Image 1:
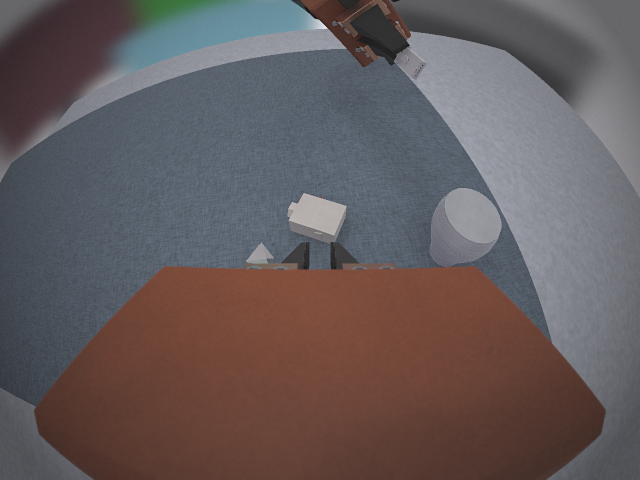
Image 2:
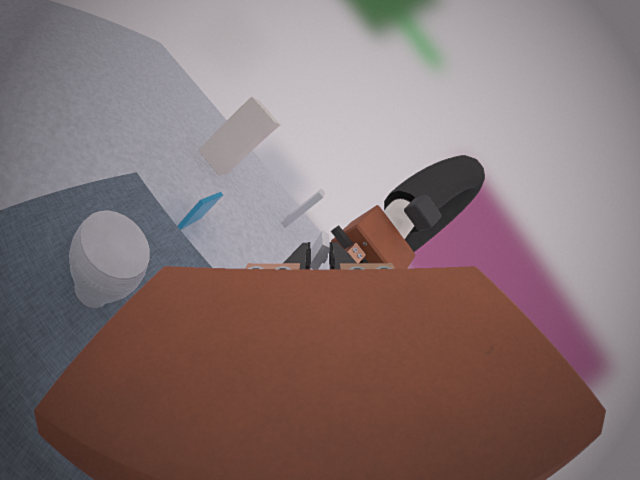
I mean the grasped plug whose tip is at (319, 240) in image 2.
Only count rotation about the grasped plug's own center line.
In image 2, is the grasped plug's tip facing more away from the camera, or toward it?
Away
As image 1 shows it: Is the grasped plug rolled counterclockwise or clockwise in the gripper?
Counterclockwise
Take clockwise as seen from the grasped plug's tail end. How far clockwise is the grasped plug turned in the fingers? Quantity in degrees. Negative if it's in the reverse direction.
30
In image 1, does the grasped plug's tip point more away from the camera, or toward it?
Toward
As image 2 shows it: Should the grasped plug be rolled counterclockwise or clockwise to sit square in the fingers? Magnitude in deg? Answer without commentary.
30 deg counterclockwise
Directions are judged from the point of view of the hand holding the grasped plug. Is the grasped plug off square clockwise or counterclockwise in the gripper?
Clockwise
